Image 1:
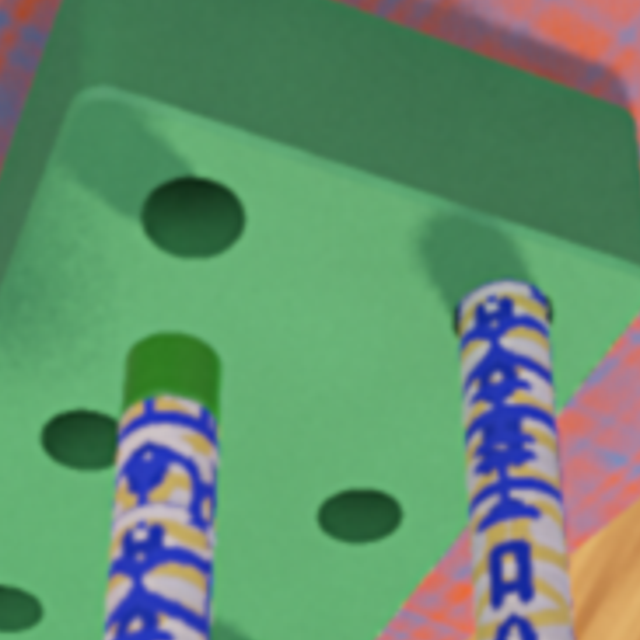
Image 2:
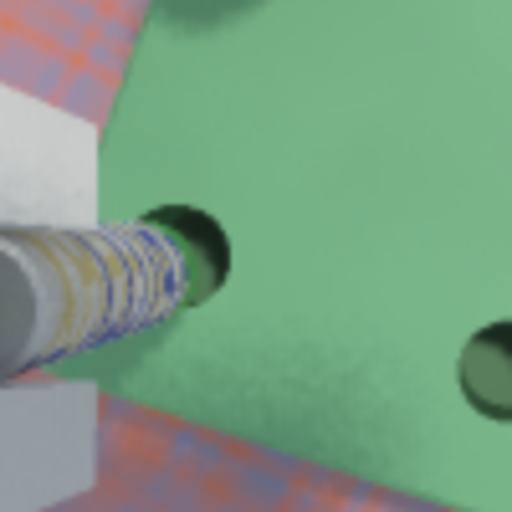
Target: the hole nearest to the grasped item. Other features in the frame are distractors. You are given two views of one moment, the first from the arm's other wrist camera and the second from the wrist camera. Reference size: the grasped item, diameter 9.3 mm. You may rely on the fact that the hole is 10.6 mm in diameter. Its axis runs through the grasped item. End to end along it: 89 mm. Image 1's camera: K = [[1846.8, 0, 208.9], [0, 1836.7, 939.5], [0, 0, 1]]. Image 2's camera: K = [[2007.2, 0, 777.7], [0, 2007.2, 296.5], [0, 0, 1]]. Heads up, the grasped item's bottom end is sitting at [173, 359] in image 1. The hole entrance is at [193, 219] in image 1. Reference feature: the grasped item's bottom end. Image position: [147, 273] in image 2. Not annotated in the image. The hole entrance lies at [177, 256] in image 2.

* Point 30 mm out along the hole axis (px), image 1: [185, 451]
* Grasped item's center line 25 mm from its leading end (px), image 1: [161, 572]
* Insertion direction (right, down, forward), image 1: [0.02, -0.90, 0.44]
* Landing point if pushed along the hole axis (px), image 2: [179, 270]
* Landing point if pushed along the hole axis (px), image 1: [178, 220]

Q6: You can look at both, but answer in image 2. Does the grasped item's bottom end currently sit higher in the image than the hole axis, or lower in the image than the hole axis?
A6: Lower

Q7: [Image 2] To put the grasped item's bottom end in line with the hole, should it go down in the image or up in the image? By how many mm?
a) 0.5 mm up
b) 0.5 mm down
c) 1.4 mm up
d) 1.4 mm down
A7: c

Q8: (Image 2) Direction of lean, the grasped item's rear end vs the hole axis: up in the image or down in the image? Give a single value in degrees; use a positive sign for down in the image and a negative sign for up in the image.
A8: 1

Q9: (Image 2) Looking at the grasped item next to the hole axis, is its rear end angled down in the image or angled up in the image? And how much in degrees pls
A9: Down, 1°
